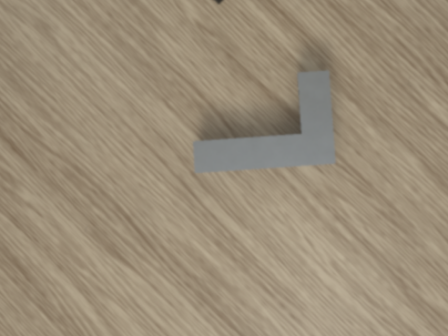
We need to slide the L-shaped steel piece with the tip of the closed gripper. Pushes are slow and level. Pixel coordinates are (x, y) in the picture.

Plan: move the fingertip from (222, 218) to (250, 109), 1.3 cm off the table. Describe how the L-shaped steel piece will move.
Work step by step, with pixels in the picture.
In the picture, it goes mostly up.
The center of mass is at (280, 137).
The push's line passes left of the center of mass.
Pushing up, left of the center of mass, turns it clockwise.
Answer: It slides, and turns clockwise by about 45° (seen from above).
